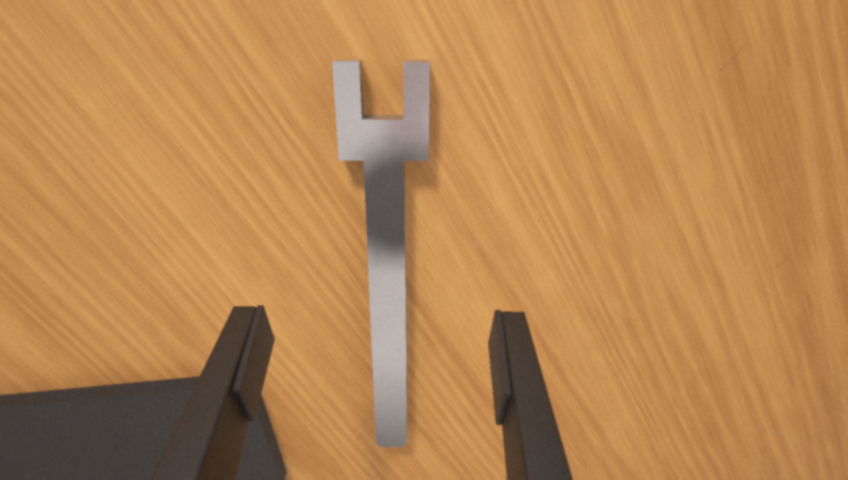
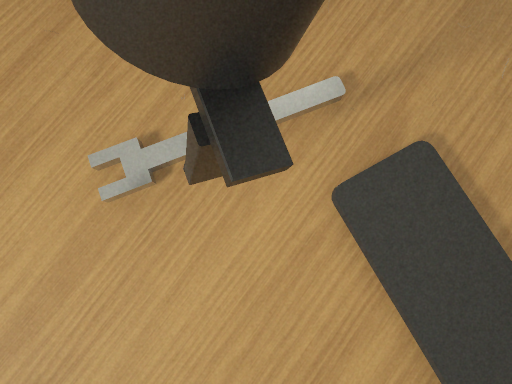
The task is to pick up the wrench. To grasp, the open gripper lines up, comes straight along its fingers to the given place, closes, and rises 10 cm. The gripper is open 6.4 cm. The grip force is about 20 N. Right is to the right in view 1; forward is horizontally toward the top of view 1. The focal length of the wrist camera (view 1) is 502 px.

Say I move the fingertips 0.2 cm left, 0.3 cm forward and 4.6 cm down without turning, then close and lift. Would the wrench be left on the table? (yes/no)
no

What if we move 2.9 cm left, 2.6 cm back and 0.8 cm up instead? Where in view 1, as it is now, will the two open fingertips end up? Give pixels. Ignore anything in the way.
[177, 409] and [392, 412]

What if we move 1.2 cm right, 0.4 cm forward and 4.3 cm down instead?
[335, 244] and [510, 247]

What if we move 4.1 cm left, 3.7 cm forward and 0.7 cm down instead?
[105, 193] and [343, 198]
